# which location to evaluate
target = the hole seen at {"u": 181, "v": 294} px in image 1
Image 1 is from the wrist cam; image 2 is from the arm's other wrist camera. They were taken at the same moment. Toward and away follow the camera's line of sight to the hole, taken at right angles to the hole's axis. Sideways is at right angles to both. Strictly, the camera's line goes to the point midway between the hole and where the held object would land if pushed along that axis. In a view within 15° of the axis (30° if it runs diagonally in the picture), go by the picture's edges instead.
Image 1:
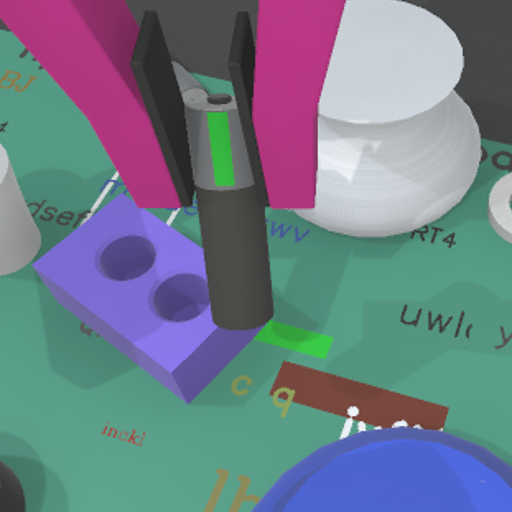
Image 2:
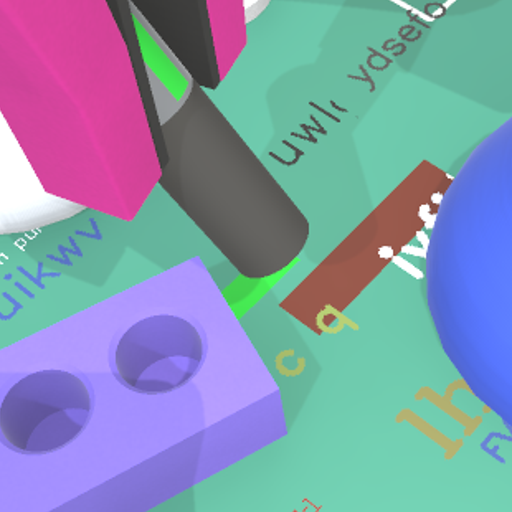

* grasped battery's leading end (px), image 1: (243,316)
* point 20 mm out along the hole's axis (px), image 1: (162,249)
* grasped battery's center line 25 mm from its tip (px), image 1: (232,216)
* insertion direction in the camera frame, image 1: [-0.01, 0.55, 0.83]
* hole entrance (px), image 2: (158,349)
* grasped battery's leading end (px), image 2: (273,246)
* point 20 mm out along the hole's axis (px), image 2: (135,288)
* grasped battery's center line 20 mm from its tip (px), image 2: (205,166)
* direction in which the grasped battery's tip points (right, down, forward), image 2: [0.46, 0.62, 0.63]
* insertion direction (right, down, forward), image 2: [-0.01, 0.55, 0.84]
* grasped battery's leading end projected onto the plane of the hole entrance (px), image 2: (279,285)
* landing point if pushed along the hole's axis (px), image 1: (251,342)
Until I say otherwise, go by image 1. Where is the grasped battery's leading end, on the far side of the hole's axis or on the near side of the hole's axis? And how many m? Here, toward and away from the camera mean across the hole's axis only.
near side, 0.0207 m
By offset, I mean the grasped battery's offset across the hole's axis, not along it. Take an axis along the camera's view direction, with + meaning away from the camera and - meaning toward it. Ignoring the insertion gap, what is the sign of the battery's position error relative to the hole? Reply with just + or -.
-
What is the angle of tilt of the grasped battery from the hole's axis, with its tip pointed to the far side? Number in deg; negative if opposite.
-28
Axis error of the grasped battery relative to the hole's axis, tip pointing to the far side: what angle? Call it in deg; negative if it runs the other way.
-28
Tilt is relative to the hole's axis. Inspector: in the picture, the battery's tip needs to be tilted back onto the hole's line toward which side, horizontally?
Right
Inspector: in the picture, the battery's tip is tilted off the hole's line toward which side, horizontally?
Left
